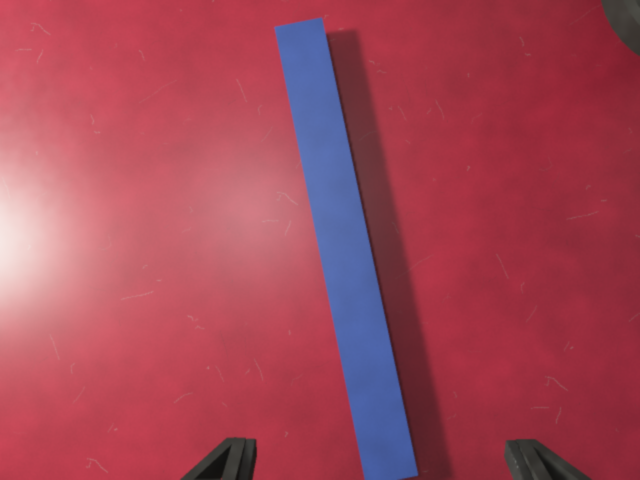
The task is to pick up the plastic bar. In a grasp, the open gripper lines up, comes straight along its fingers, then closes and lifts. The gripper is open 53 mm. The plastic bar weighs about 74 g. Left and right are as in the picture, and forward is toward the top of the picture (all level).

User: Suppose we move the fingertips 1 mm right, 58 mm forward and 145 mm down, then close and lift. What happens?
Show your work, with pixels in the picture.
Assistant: Open fingertips: (300, 246) and (412, 245)
Their height above the table: 8 mm
Way in: clear.
The fingers overlap it by 11 mm from their tips.
Width at the pads: 25 mm
Once gripped, the pads press on it about 10° from head-on.
Weight: about 74 g
Center of mass: (342, 243)
The pads can hold that.
Answer: It's held firmly, and lifts cleanly.
